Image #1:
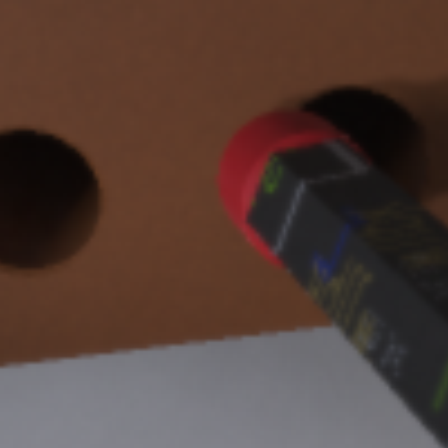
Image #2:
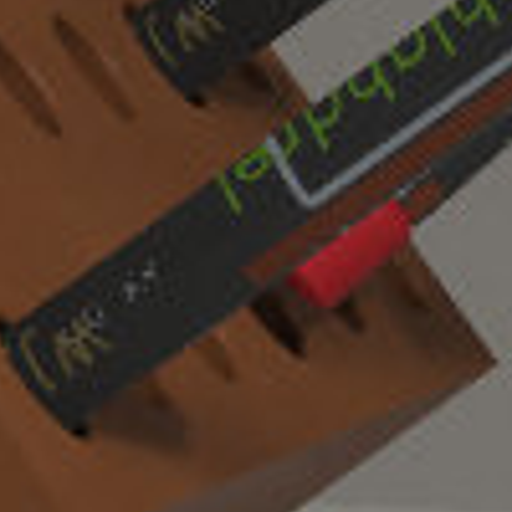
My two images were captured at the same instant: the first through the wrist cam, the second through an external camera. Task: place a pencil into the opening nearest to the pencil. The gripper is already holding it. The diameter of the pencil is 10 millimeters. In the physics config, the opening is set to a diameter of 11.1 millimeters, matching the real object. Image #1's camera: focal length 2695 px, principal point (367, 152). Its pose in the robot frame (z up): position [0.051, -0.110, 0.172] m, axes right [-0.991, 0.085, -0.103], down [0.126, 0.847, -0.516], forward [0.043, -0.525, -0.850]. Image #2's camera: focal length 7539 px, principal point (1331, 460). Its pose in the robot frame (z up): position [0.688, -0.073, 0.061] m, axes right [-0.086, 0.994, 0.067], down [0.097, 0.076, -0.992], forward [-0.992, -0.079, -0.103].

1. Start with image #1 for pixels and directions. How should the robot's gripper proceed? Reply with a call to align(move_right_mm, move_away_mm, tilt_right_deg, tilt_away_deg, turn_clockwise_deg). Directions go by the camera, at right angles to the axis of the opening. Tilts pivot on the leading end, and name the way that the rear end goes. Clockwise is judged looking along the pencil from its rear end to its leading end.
align(5.0, 0.0, -13, 9, 0)
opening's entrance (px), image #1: (352, 160)
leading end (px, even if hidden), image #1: (283, 174)
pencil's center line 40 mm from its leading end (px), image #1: (419, 307)
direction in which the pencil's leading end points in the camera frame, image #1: [-0.23, -0.19, 0.96]
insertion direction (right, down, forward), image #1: [0.00, -0.32, 0.95]
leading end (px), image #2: (280, 273)
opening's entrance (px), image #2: (265, 302)
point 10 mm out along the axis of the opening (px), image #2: (358, 234)
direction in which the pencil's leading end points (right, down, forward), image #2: [-0.74, 0.66, -0.12]
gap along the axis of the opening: 3.7 mm
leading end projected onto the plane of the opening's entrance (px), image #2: (246, 298)
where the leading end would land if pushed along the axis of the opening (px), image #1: (284, 157)
